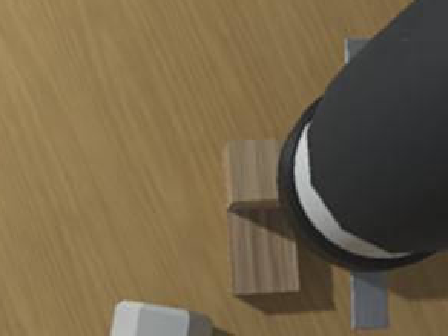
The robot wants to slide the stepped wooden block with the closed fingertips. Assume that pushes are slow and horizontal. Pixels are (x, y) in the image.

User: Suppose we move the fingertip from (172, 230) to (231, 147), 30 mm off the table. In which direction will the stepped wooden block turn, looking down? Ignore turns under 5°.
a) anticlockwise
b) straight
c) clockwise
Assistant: c
